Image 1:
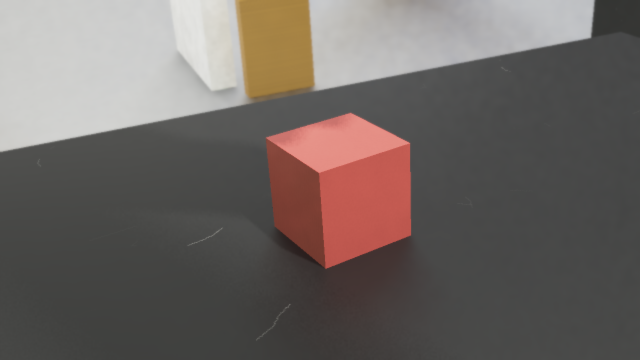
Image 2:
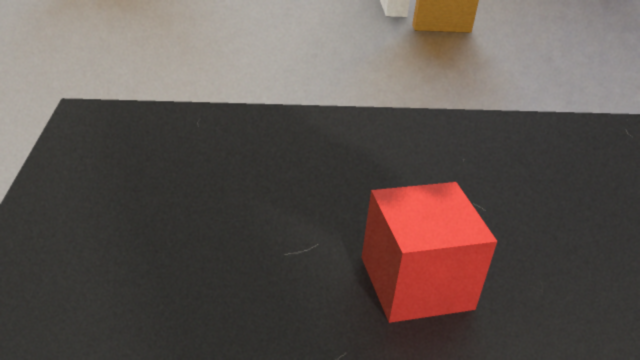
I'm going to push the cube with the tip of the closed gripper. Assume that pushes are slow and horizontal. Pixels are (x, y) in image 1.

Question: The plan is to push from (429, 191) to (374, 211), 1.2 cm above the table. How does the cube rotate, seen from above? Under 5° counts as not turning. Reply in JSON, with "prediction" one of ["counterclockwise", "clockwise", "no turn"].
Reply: {"prediction": "clockwise"}
